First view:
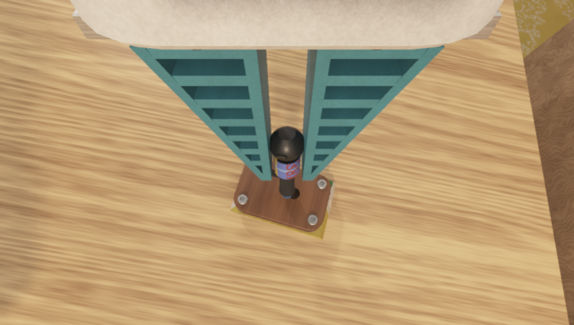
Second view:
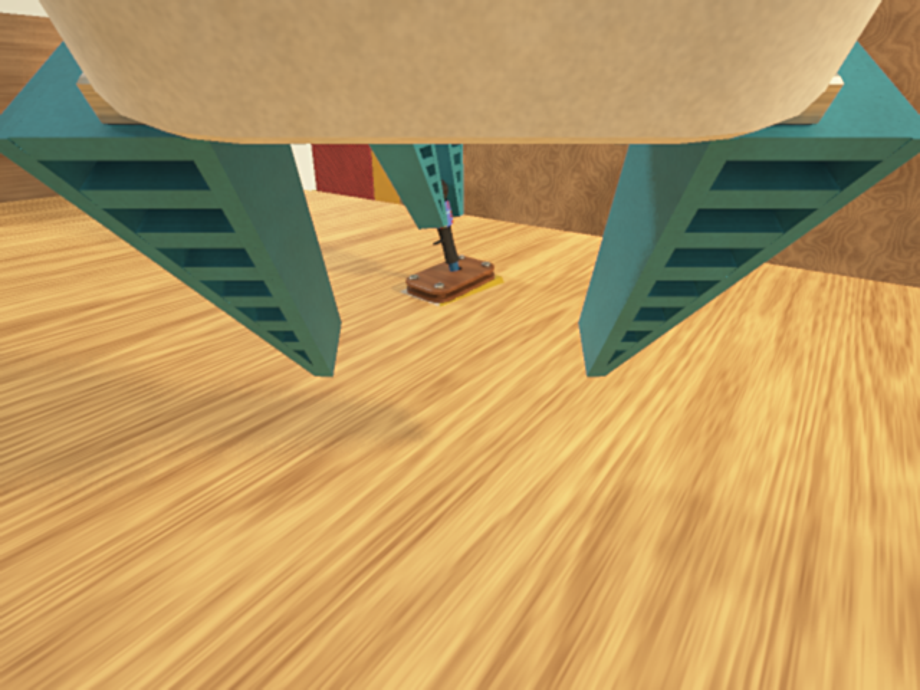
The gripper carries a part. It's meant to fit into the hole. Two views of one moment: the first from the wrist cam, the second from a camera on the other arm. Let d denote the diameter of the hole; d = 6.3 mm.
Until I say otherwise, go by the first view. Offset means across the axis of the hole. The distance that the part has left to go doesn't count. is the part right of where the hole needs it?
no
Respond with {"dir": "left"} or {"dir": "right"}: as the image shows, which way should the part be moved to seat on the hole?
{"dir": "right"}
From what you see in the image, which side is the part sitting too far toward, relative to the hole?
The left
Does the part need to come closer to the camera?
No.
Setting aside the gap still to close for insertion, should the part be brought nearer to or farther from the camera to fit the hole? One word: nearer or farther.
farther
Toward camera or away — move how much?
0.9 mm away from the camera.
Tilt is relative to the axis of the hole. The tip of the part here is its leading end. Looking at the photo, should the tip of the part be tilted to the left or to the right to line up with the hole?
To the left.
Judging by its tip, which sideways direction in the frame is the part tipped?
Right
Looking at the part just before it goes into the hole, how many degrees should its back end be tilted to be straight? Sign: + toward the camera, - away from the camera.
+11°
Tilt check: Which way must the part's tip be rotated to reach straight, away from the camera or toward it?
The tip must be rotated 11° away from the camera.
